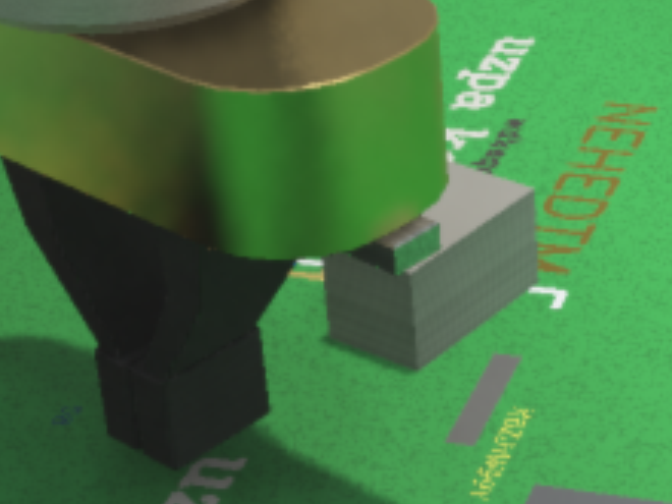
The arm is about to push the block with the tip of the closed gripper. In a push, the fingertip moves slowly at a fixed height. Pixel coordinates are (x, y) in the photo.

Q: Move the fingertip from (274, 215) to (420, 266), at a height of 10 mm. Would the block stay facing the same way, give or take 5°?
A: Yes

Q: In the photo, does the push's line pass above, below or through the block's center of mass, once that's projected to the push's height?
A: Through it

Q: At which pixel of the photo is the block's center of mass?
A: (432, 262)

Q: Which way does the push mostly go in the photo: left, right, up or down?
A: right
